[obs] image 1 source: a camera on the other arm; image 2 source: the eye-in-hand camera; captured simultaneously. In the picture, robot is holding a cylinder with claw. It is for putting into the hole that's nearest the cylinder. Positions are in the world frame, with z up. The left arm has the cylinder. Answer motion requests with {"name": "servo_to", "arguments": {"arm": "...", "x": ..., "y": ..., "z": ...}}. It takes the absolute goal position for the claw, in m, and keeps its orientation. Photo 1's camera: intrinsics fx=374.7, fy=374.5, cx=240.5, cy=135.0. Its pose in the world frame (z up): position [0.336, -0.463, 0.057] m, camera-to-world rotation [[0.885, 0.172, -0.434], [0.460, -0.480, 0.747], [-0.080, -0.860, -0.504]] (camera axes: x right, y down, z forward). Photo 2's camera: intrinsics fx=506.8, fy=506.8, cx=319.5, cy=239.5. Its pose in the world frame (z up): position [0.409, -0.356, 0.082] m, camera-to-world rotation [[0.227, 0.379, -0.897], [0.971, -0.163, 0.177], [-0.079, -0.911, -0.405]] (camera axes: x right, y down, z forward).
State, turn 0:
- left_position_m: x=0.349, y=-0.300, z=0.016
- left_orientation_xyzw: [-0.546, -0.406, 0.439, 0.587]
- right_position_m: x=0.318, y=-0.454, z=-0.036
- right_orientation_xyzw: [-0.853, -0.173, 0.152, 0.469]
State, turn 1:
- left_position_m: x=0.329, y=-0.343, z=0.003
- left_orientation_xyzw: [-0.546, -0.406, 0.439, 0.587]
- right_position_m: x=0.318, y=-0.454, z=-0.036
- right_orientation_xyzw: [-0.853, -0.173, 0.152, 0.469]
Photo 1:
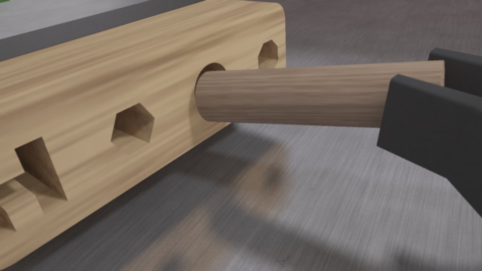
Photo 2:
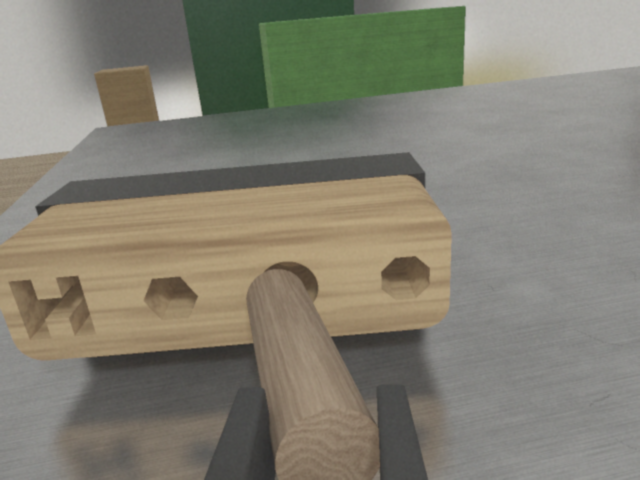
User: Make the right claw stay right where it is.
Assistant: {"name": "servo_to", "arguments": {"arm": "right", "x": 0.318, "y": -0.454, "z": -0.036}}
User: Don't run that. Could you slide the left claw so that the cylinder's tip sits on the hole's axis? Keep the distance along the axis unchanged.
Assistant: {"name": "servo_to", "arguments": {"arm": "left", "x": 0.330, "y": -0.339, "z": 0.005}}
